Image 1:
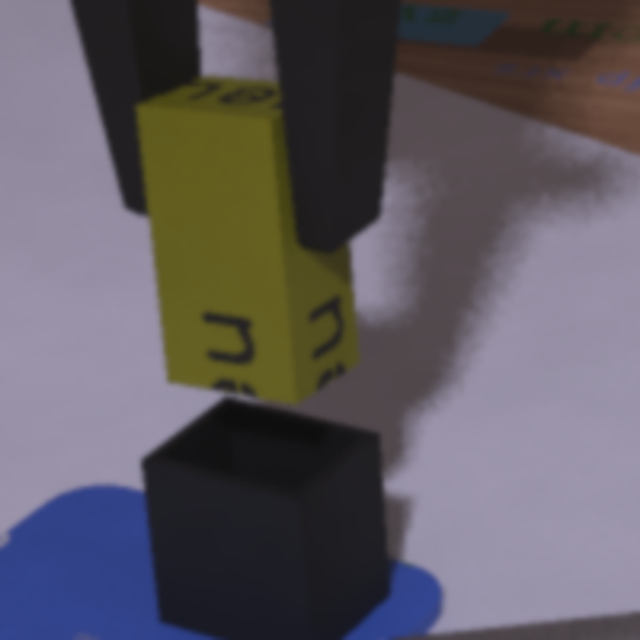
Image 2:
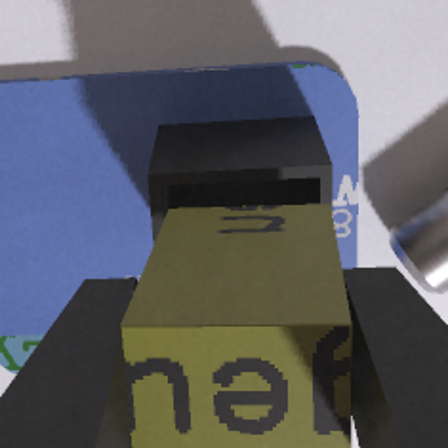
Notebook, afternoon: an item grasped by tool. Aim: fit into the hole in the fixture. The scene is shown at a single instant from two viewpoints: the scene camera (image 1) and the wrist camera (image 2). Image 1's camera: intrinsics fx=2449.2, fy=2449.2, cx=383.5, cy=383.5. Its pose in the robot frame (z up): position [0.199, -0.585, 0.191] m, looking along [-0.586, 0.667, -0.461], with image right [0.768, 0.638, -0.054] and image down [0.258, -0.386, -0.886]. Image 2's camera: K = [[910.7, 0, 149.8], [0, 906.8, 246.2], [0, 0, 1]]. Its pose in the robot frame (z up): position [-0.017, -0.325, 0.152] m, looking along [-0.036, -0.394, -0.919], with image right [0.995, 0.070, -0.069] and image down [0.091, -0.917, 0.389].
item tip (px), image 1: [263, 373]
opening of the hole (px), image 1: [260, 446]
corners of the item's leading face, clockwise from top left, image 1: [167, 383], [233, 343], [360, 364], [296, 405]
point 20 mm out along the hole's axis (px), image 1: [249, 315]
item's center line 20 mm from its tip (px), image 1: [250, 233]
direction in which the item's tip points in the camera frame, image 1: [0.07, 0.92, 0.37]
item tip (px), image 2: [250, 262]
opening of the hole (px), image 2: [242, 237]
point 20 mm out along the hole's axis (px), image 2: [245, 297]
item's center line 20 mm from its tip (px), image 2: [245, 322]
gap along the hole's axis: 11 mm
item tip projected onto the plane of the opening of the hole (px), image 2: [248, 231]
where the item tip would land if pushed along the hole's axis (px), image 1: [270, 444]
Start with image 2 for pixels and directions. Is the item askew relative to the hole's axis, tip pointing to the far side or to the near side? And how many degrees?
4° to the far side
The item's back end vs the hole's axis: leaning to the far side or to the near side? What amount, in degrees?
4° to the near side
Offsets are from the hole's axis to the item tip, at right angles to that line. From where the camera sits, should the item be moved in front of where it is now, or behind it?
behind
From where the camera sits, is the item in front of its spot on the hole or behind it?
in front
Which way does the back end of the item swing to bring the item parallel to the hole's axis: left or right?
right
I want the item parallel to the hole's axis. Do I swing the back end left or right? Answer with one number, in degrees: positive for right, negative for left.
3
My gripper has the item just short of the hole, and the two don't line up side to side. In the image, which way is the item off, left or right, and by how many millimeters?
Right, 1 mm
